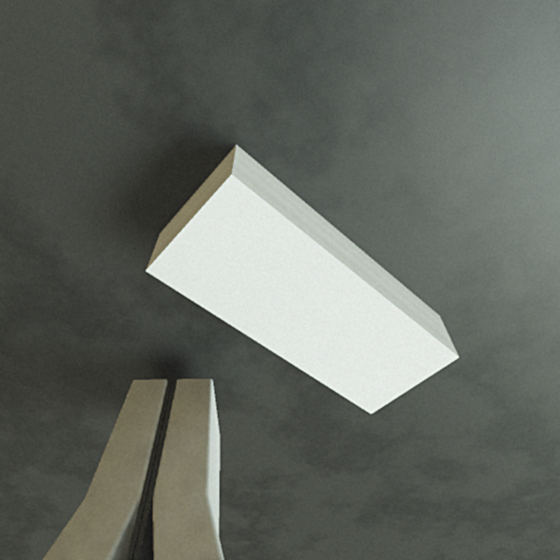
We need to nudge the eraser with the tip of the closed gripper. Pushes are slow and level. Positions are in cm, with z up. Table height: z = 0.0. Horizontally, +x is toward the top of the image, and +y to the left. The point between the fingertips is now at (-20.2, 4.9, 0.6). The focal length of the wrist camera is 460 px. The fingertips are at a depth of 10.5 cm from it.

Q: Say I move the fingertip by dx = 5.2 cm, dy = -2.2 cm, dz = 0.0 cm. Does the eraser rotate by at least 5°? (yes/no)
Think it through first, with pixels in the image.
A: The push goes from (178, 410) to (273, 202).
In the image, it goes mostly up.
The center of mass is at (312, 296).
The push's line passes left of the center of mass.
Pushing up, left of the center of mass, turns it clockwise.
Answer: yes

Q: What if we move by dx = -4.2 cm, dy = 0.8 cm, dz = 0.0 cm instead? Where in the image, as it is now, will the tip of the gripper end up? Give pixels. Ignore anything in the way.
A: (169, 506)

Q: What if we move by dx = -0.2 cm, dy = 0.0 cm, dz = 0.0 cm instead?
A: (179, 416)
